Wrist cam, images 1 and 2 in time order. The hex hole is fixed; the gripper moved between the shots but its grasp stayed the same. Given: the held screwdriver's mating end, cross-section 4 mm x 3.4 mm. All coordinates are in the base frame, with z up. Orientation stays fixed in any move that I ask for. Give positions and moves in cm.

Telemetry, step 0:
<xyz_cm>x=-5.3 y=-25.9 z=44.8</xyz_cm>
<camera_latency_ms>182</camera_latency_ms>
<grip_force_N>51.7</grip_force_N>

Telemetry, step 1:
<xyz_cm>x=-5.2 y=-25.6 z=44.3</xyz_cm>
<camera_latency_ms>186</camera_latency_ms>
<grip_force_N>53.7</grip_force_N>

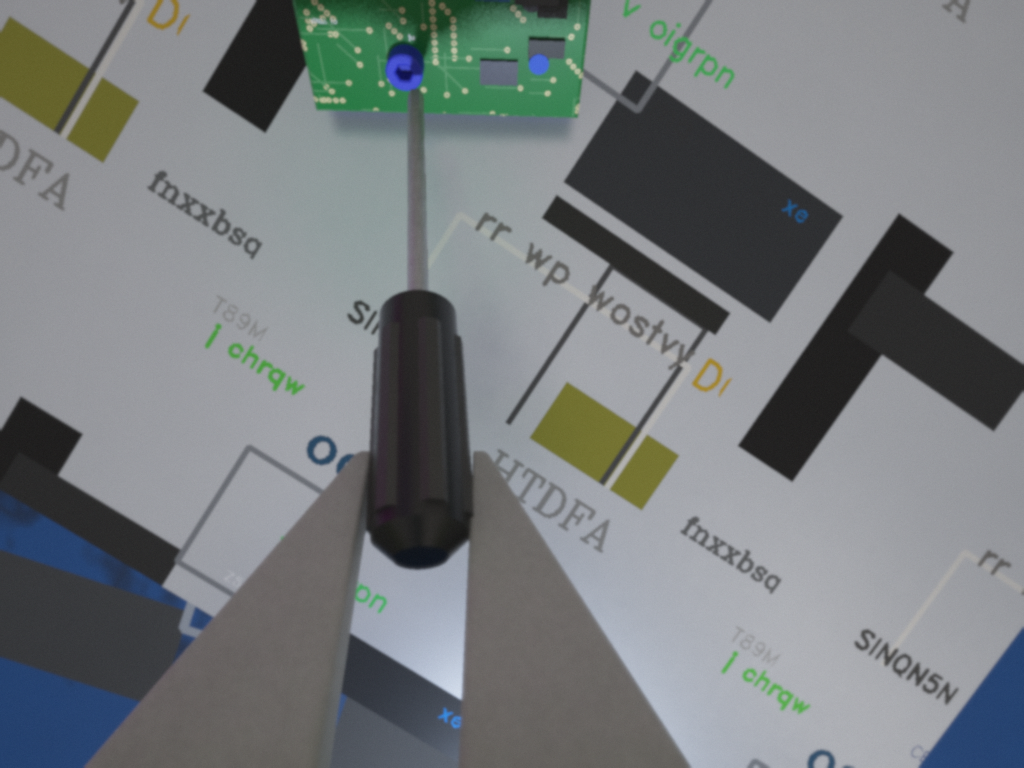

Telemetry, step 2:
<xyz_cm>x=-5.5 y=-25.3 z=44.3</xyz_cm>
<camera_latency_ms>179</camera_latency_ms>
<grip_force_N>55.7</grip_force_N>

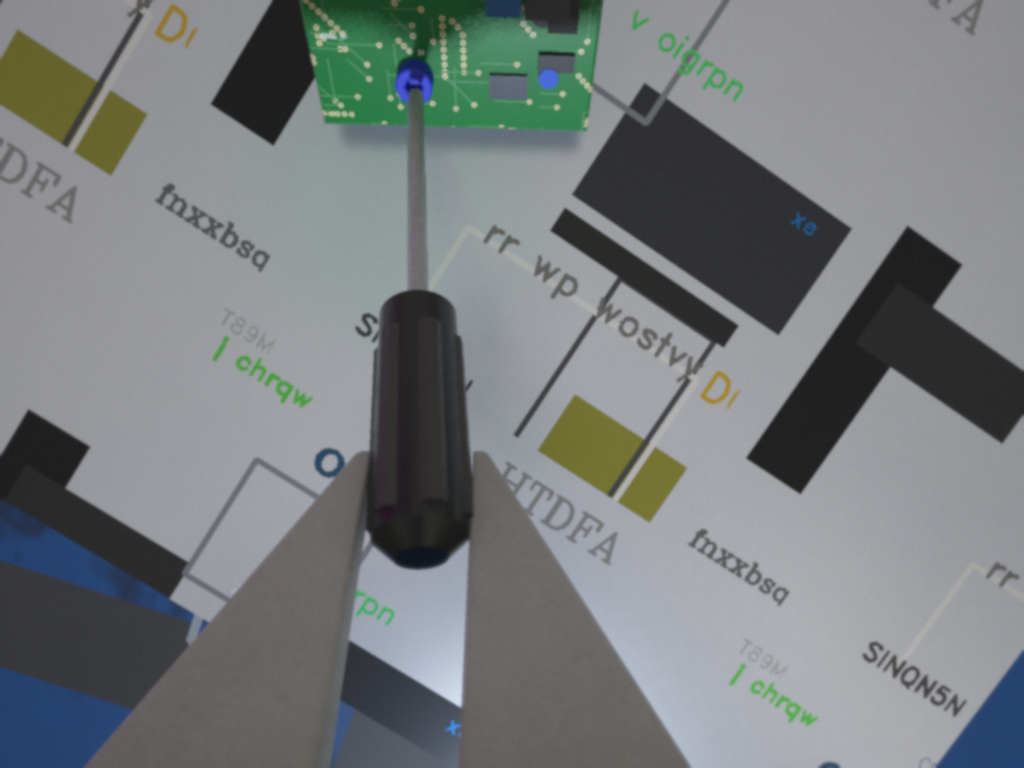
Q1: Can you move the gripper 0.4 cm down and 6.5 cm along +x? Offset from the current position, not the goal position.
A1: x=6.5 y=0.0 z=-0.4
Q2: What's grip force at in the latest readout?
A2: 55.7 N
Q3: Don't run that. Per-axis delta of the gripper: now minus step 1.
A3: x=-0.3 y=0.3 z=0.0
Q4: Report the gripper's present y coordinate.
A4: -25.3
